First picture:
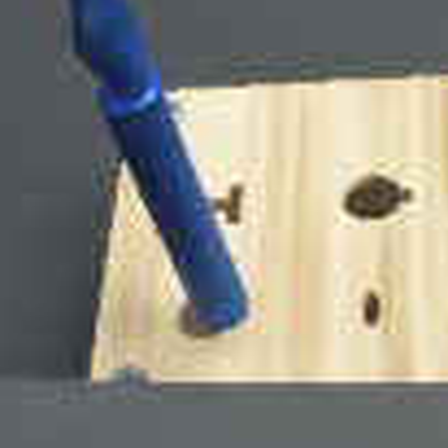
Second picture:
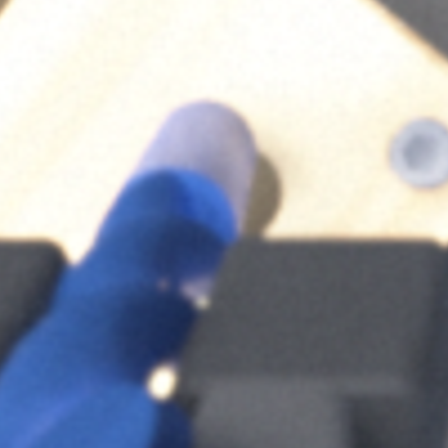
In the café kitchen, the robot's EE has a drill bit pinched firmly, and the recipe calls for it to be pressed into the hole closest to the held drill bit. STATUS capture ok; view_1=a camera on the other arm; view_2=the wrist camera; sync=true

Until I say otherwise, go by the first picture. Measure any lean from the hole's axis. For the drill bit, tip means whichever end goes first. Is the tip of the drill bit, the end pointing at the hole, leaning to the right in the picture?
Yes
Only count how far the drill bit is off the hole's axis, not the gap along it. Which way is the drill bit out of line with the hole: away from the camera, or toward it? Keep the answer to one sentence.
It is out of line toward the camera.
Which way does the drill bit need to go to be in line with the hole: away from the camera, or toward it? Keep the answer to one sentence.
It needs to go away from the camera.
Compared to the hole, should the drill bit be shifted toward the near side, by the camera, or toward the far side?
Toward the far side, 3 mm.
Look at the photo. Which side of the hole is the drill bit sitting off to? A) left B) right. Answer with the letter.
B
